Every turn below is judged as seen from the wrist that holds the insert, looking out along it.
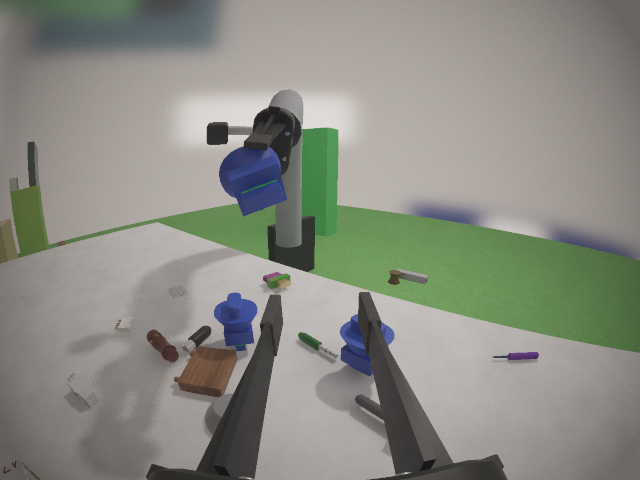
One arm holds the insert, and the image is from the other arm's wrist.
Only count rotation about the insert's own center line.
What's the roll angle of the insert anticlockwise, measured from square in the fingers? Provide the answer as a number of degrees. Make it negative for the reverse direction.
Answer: -19
